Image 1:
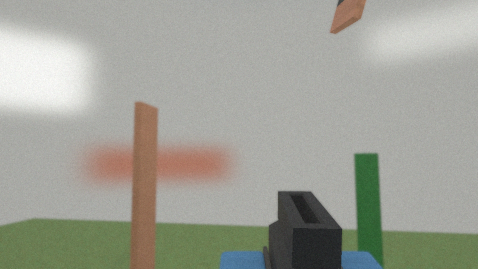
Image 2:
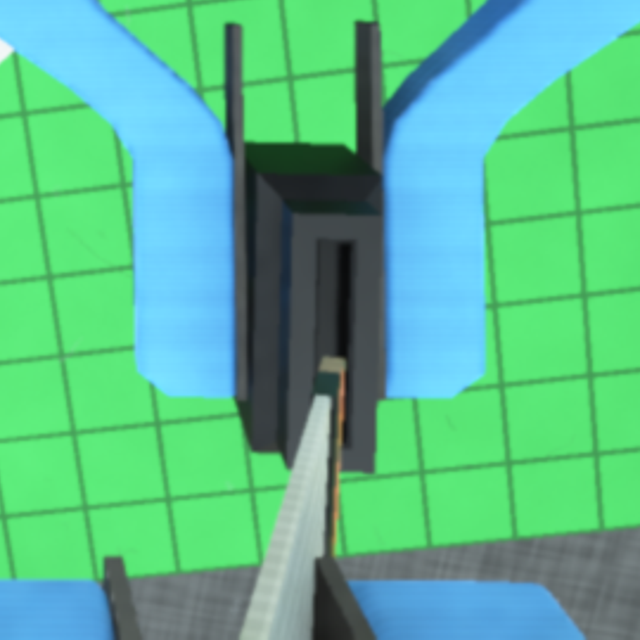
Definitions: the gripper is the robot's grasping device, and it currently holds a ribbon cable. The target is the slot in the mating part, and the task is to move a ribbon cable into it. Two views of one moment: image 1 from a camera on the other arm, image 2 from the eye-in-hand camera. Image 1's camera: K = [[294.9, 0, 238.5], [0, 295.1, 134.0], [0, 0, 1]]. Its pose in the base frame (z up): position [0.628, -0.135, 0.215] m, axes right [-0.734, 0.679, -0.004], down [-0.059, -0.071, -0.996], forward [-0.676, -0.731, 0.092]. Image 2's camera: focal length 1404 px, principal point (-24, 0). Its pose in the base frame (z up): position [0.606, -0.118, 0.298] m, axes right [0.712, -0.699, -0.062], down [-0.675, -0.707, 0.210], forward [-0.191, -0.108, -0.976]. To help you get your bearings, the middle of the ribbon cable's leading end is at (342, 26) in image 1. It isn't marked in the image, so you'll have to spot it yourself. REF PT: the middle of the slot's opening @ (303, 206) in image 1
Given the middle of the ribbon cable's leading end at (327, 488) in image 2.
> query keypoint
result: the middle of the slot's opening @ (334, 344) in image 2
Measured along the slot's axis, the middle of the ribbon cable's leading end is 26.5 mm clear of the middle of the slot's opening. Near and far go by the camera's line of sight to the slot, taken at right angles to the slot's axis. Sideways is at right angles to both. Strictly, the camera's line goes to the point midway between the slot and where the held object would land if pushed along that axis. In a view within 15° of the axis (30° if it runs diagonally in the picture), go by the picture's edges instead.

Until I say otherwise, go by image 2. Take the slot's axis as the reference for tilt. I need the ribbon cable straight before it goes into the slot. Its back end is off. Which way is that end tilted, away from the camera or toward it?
Toward the camera.

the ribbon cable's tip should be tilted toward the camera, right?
yes

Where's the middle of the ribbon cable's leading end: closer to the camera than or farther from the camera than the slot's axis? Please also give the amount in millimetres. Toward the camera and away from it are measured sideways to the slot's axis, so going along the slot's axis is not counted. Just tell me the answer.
closer, 3.0 mm

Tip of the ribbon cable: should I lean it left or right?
Left.

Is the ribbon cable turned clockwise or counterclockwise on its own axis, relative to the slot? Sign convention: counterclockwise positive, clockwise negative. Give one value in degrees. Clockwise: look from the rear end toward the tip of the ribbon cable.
-2

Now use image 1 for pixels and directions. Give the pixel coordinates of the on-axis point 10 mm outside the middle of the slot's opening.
(304, 140)

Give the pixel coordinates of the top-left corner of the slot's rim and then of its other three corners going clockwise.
(290, 193), (302, 193), (321, 222), (305, 222)

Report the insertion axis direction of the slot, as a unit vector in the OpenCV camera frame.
[0.00, 1.00, 0.07]

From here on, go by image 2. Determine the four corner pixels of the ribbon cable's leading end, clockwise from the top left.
(323, 356), (344, 359), (332, 623), (310, 619)

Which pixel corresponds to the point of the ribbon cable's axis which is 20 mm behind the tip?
(299, 630)

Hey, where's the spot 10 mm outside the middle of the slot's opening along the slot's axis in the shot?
(364, 393)

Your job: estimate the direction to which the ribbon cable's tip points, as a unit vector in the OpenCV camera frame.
[0.29, 0.08, 0.95]

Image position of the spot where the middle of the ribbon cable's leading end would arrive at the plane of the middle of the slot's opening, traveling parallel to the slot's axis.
(258, 333)

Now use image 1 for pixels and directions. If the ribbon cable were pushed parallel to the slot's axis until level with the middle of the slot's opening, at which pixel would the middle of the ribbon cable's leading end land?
(338, 207)

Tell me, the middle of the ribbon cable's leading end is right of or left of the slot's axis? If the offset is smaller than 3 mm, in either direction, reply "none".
right

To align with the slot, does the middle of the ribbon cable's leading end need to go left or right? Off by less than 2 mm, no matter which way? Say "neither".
left
